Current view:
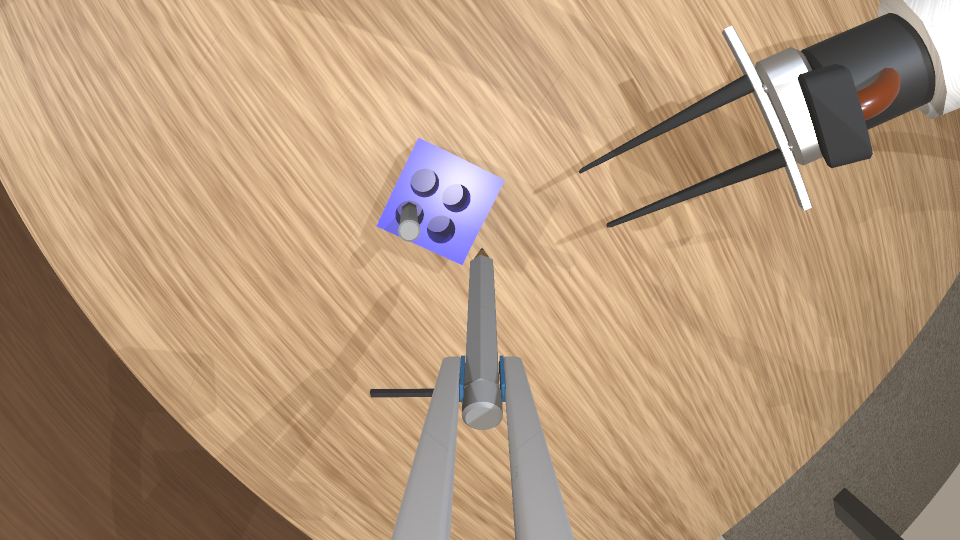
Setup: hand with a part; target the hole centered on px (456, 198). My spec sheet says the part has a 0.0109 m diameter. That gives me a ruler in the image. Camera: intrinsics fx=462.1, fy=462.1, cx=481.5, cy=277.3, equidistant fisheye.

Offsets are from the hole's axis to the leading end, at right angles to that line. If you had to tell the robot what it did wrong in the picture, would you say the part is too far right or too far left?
I'd say it's too far right.
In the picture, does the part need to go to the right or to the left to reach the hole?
It needs to go to the left.
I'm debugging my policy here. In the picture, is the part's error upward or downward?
Downward
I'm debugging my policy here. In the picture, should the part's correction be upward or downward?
Upward
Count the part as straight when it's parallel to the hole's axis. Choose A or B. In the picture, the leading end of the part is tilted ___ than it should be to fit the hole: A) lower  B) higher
B
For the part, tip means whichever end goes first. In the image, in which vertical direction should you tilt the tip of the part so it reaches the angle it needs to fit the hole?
Down
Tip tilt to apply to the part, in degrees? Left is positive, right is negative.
+8°
